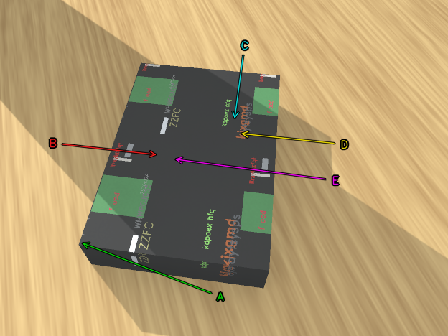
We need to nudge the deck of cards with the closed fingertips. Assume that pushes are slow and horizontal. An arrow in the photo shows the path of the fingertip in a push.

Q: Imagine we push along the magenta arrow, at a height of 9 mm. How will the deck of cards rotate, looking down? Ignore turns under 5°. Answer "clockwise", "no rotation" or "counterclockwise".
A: no rotation
